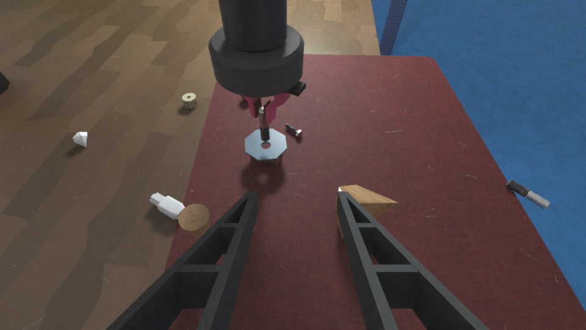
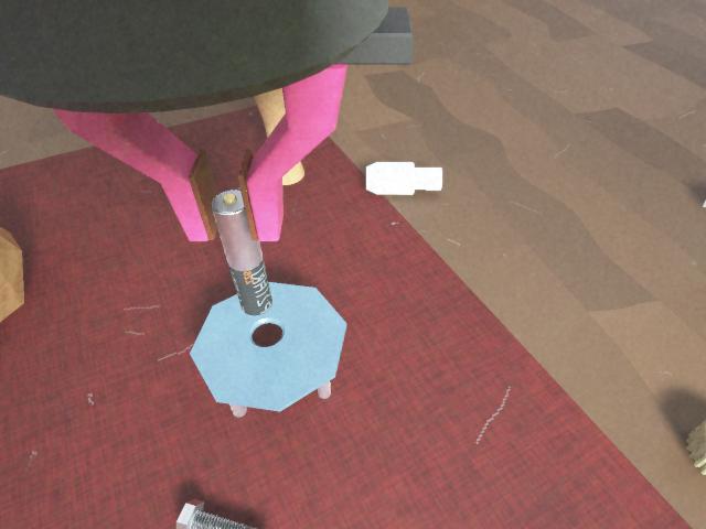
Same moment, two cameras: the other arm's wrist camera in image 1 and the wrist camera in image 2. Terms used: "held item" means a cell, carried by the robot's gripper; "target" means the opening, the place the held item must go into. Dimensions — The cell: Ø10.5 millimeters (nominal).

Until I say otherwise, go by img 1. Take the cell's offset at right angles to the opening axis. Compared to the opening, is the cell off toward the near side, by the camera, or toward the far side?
Toward the near side, 2.1 mm.
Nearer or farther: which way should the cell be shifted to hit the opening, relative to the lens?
Farther
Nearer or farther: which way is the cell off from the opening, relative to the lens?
Nearer
